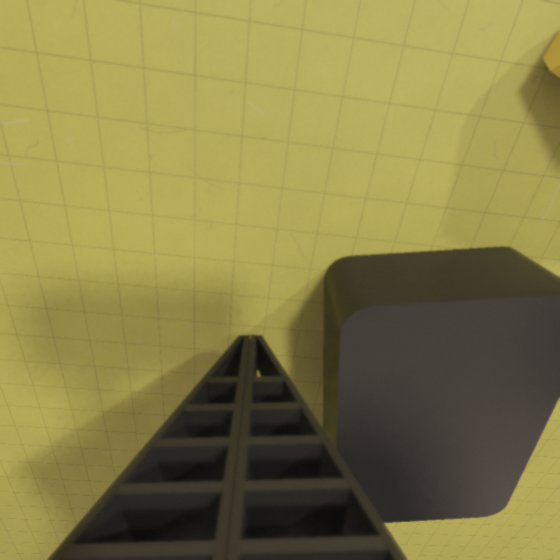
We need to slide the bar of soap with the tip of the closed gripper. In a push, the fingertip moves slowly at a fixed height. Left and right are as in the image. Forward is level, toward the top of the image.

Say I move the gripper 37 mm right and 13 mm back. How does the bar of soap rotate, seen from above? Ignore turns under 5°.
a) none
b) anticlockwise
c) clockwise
a

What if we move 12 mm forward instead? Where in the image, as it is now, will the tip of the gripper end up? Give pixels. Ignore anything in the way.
(249, 320)
